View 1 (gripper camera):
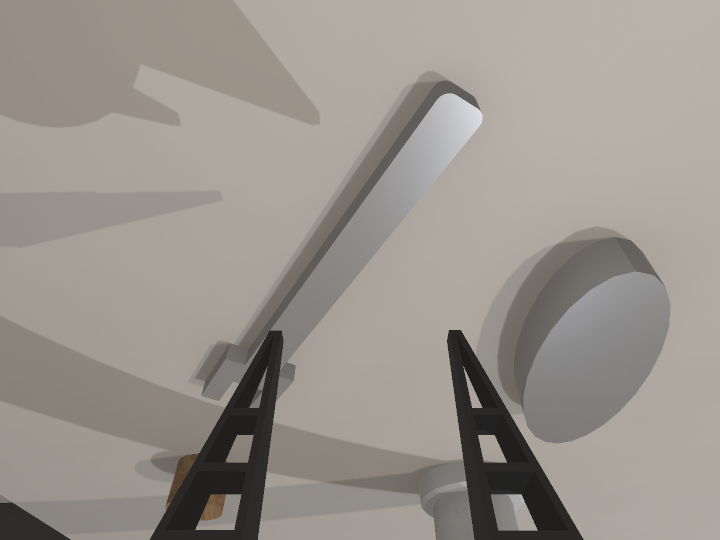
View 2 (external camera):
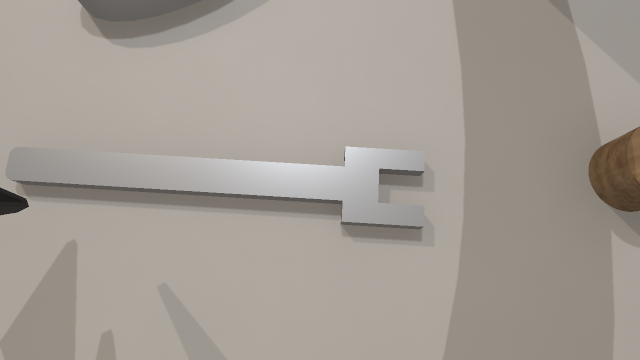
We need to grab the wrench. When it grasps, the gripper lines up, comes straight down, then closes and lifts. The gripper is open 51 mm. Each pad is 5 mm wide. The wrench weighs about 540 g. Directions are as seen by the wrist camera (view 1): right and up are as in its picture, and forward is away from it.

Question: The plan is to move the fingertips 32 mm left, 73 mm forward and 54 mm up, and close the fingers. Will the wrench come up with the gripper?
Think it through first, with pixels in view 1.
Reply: Open fingertips: (239, 197) and (350, 196)
Their height above the table: 2 mm
Way in: a finger hits the wrench at (354, 213).
Answer: No
